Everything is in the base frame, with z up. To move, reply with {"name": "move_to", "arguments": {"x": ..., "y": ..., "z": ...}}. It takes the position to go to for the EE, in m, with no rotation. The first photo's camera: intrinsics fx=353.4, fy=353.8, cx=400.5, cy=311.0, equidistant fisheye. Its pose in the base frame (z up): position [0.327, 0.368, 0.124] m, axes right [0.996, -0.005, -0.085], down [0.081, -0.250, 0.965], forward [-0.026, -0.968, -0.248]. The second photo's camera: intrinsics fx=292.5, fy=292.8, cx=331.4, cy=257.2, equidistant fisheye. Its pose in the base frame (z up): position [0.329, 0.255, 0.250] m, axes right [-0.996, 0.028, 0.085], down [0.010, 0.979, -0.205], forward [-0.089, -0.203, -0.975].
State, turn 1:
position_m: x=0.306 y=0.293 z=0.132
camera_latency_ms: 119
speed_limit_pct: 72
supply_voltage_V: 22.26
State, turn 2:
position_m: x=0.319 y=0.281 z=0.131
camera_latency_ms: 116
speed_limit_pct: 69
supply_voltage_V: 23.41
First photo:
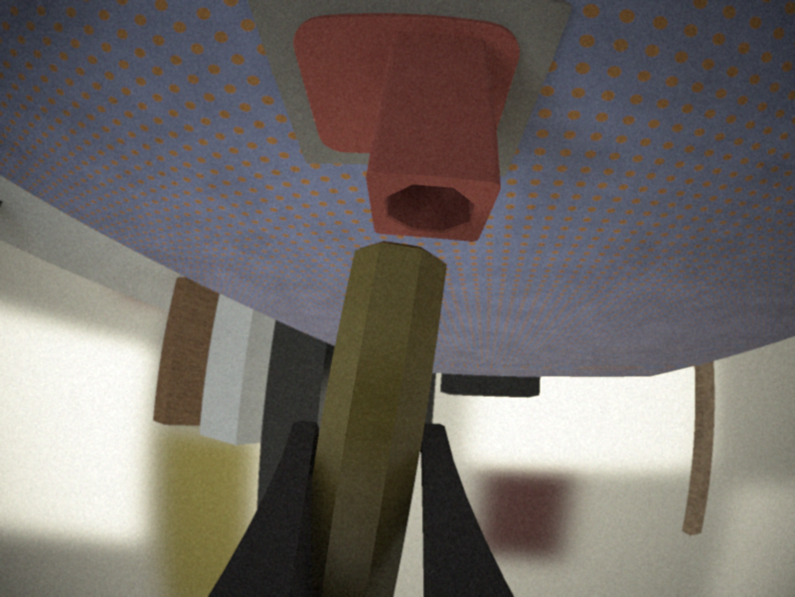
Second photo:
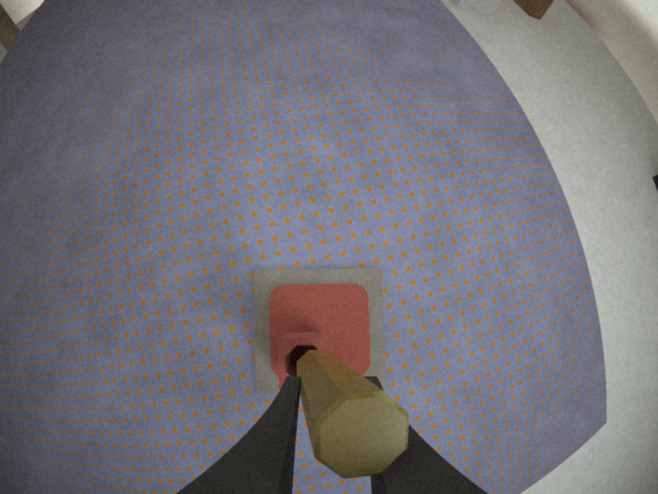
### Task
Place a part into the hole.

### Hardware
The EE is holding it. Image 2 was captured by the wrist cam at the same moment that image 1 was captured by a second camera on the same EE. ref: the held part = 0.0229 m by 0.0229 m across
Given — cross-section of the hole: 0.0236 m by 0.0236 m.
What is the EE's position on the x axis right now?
0.319 m
